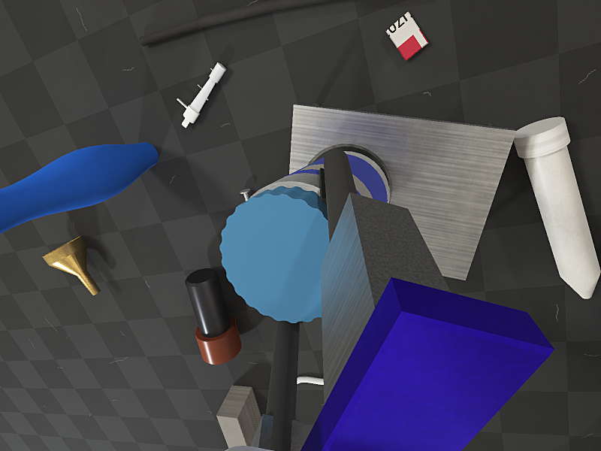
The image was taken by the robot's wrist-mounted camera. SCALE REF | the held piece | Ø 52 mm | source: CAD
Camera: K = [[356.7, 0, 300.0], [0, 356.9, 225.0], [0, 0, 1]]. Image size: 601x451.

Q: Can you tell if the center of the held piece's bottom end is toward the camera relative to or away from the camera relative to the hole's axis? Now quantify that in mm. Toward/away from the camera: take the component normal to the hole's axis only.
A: 1.0 mm toward
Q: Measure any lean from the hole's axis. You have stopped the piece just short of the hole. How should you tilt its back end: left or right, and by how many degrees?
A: Right, 7°
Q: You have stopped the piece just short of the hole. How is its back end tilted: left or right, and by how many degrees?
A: Left, 7°
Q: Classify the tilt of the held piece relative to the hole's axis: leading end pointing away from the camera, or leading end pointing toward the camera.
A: away
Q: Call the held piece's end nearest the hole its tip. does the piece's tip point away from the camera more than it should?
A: yes
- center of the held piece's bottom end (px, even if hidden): [346, 193]
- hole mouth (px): [345, 189]
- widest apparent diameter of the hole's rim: 84 px
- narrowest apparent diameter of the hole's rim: 79 px
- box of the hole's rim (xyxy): [305, 147, 389, 227]
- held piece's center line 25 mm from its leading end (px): [336, 204]
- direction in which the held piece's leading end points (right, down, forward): [0.34, -0.31, 0.89]
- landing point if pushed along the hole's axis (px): [348, 188]
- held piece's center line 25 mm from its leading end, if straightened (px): [340, 209]
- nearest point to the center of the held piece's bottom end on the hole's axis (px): [343, 194]
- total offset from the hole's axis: 1.9 mm
